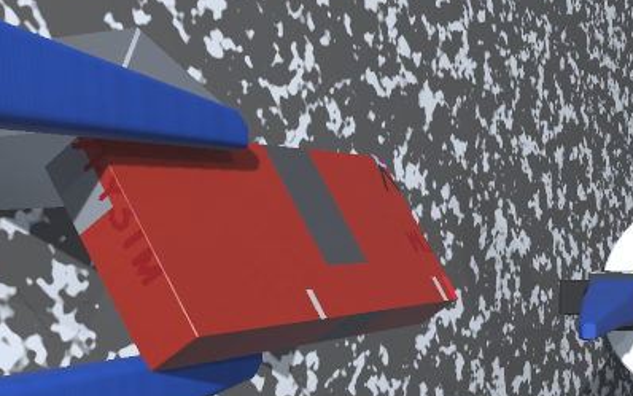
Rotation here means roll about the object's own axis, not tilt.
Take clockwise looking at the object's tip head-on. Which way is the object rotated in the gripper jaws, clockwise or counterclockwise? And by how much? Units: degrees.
Clockwise, 29°
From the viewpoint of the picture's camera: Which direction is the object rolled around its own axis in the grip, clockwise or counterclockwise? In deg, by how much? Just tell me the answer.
Counterclockwise, 29°
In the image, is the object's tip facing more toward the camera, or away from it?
Away
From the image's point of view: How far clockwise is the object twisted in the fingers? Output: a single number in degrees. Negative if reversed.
-29
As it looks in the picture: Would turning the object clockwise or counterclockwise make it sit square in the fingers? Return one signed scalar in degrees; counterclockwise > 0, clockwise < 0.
-29
